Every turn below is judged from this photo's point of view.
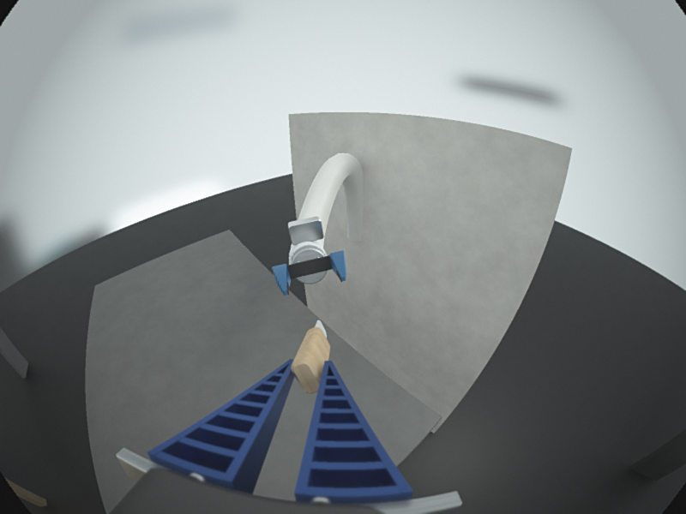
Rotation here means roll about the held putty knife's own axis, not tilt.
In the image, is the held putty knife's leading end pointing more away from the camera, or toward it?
away

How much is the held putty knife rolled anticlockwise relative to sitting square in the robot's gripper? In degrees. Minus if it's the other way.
25.1
